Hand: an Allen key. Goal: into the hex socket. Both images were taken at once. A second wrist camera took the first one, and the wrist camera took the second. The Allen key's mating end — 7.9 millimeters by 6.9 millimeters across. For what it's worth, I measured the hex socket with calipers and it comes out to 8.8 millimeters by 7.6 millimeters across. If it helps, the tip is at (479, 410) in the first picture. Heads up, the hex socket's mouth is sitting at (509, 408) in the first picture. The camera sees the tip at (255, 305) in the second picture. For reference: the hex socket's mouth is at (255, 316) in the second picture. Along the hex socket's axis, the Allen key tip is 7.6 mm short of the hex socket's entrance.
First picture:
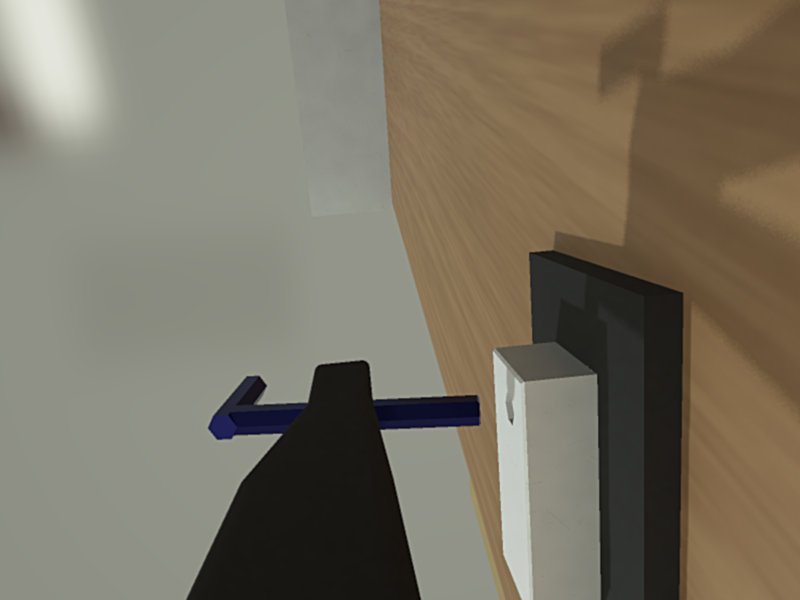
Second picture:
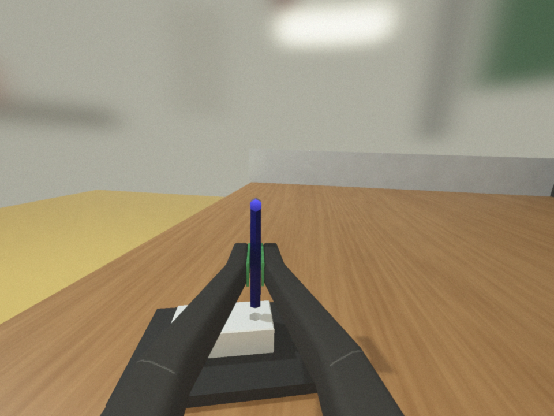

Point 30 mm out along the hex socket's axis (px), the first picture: (393, 420)
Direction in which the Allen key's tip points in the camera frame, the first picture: [0.99, -0.06, -0.09]
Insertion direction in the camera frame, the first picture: [0.99, -0.09, 0.06]
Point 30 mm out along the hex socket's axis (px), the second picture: (255, 275)
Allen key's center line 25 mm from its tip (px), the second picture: (255, 268)
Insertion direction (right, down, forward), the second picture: [-0.03, 0.97, 0.24]
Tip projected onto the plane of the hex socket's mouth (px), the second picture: (255, 315)
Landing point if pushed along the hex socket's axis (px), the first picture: (508, 407)
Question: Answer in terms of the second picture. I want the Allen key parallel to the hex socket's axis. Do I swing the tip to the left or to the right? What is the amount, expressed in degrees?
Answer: 0.3° left
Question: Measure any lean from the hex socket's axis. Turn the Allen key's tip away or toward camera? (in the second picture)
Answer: away
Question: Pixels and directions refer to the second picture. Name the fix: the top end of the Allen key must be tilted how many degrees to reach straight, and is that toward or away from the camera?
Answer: 8.9 degrees toward the camera
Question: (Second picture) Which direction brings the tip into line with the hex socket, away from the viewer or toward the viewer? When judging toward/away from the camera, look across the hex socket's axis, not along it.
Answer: Toward
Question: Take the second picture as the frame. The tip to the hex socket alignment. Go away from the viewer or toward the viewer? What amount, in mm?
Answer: 1.0 mm toward
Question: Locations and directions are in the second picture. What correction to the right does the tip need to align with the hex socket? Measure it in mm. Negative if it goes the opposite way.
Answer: 0.1
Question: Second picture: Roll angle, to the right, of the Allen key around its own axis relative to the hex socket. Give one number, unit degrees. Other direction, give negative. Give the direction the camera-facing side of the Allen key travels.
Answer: -3.1
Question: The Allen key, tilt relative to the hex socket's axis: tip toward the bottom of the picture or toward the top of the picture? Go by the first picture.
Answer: Down
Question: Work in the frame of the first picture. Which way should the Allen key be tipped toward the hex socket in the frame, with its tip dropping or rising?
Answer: rising
